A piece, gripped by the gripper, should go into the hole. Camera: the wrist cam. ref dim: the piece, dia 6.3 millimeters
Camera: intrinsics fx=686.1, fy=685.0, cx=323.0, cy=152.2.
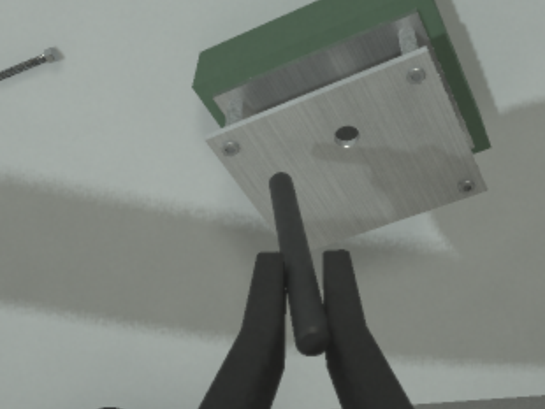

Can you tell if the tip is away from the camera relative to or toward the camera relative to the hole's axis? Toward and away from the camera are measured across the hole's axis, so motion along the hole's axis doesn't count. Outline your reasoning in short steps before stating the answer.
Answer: Tip at (280,182), hole at (347,136)
Gap along the axis ≈ 24.9 mm
Pushed straight in, it lands at (283,125)
Its miss has a component of 12.6 px toward the camera
Scale that way ≈ 2.72 px/mm
Offset = 12.6 / 2.72 = 4.6 mm
=> toward
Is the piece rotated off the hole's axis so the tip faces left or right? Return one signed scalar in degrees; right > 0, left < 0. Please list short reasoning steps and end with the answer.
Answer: Tip at (280,182)
50 mm back along its center line: (302,286)
If it were straight, that would be at (273,344)
The difference has a component of 31.0 px right
At about 5.0 px/mm, that's 31.0 / 5.0 = 6.2 mm
Its tail end leans asin(6.2 / 50) = 7° that way, so its tip points left
=> -7
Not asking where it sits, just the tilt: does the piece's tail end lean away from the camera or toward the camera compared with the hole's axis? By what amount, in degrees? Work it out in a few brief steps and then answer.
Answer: If it were straight, the piece would be seen about 42° from end-on
It's seen about 24° from end-on
Its tail end leans 42 - 24 = 18° toward the camera, so its tip points away from the camera
=> toward, 18°
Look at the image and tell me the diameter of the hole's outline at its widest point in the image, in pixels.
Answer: 25 px
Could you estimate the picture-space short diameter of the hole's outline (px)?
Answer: 20 px
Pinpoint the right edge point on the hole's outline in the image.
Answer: (359,136)
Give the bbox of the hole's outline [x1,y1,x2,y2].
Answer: [334, 126, 359, 146]
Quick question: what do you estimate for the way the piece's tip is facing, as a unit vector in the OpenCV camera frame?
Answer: [-0.14, -0.37, 0.92]
